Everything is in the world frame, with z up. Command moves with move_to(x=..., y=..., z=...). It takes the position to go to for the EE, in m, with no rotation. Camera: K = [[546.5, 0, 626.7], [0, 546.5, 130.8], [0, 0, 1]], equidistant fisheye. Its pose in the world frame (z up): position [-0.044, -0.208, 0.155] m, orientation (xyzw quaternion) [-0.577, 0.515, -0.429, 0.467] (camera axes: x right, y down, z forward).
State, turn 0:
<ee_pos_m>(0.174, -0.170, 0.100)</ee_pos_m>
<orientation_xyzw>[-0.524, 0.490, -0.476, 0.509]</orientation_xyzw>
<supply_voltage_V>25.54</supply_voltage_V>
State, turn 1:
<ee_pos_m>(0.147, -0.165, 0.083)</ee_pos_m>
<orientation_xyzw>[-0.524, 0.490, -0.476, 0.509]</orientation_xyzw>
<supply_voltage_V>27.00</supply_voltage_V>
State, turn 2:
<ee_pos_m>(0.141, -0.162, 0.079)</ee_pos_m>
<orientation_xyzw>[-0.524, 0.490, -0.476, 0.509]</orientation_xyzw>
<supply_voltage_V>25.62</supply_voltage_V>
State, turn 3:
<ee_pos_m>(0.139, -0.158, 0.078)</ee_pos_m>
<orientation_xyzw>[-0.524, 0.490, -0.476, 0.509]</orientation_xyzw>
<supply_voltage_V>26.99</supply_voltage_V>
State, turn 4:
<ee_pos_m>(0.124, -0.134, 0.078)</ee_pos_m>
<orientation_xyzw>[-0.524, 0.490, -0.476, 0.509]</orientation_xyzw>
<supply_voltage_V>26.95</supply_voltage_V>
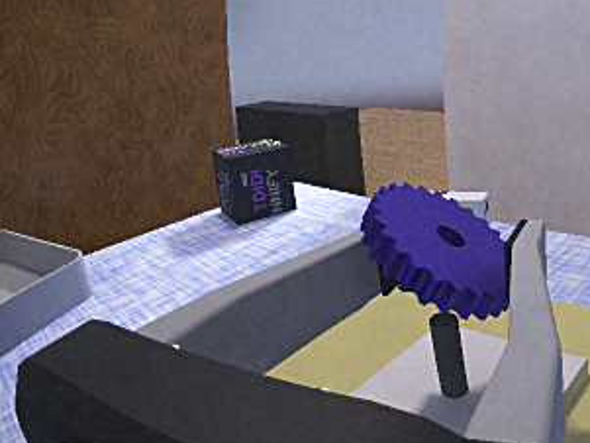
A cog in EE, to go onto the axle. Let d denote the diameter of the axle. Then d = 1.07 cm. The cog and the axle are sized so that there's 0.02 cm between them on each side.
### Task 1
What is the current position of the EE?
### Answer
(0.124, -0.134, 0.078)
